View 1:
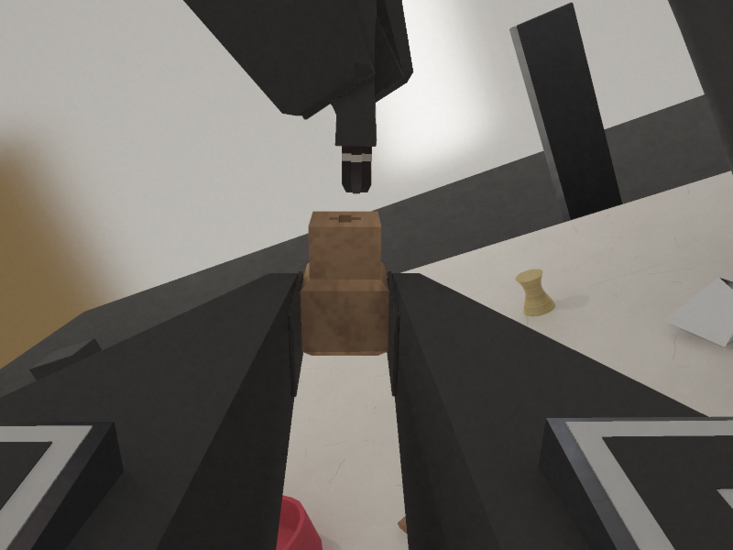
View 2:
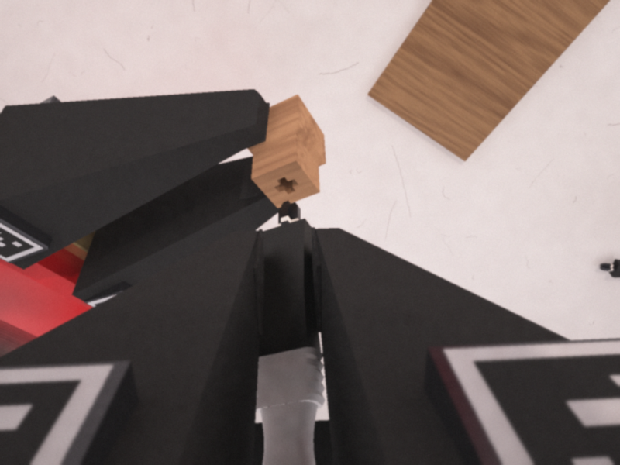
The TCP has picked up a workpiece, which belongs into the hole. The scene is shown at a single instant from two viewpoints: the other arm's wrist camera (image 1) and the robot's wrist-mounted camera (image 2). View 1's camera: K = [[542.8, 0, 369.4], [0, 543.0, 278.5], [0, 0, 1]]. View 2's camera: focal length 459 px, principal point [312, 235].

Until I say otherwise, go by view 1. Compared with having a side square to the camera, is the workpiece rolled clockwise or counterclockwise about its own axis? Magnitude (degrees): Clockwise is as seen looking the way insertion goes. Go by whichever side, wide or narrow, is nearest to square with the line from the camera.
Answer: Clockwise, 2°
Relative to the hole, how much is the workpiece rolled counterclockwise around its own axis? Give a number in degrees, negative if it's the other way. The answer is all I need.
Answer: -3
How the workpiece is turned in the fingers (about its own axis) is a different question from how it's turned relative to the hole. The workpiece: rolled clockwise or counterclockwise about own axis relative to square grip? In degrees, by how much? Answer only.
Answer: Counterclockwise, 25°
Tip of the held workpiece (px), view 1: [356, 191]
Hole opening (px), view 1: [345, 218]
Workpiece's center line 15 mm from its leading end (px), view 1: [357, 101]
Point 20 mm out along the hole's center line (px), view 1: [344, 99]
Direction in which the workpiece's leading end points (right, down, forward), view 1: [-0.01, 0.94, 0.33]
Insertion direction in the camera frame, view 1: [-0.01, 0.94, 0.33]
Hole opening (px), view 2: [286, 185]
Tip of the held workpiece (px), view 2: [289, 205]
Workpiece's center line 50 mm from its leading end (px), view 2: [288, 422]
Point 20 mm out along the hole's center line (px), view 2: [285, 252]
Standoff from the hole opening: 5 mm
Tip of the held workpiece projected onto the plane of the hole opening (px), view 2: [289, 191]
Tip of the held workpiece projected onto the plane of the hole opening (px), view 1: [356, 218]
